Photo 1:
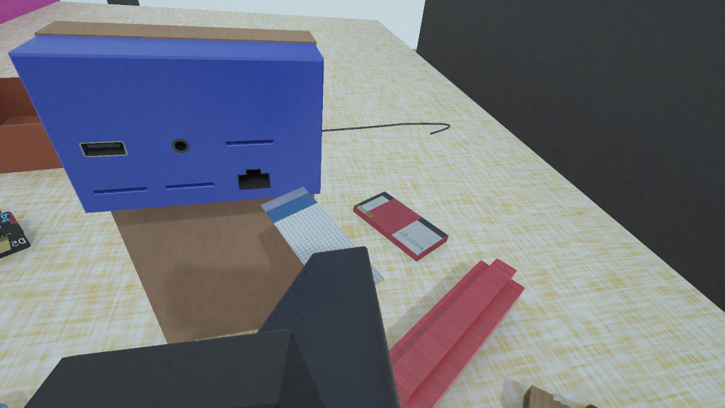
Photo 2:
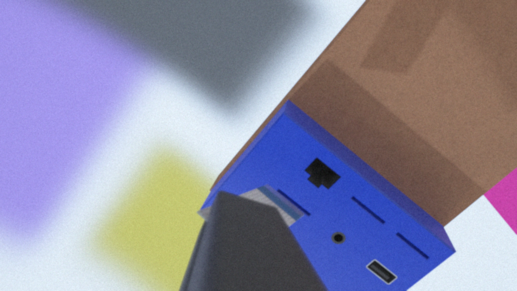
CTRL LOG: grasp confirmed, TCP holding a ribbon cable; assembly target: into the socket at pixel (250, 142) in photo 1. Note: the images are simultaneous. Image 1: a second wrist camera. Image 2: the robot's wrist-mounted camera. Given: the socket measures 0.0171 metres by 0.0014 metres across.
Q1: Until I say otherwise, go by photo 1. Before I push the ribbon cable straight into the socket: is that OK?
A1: Not yet. Tilt the ribbon cable's tail end 21° to the left and 5° nearer to the camera, pivoting on its leading end. Turn it 7° clockwise, as seen from its tail end. Move the ribbon cable 9.3 mm to the left and 9.6 mm nearer to the camera. Then push it straight in.
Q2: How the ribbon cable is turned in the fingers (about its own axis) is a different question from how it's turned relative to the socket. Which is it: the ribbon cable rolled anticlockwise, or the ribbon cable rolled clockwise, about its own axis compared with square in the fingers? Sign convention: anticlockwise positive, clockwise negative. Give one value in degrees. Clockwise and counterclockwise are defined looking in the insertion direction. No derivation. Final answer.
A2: -2
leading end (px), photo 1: (282, 196)
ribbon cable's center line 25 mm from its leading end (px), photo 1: (319, 241)
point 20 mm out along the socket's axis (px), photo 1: (251, 171)
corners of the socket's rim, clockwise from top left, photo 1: (226, 142), (273, 140), (273, 143), (226, 145)
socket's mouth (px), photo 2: (293, 202)
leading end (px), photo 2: (285, 199)
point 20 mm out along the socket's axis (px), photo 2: (290, 228)
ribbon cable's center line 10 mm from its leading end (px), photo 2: (275, 204)
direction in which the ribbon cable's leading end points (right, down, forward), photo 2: [0.38, -0.05, 0.92]
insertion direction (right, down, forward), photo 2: [0.15, -0.34, 0.93]
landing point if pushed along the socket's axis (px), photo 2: (290, 173)
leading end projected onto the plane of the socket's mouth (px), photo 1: (277, 162)
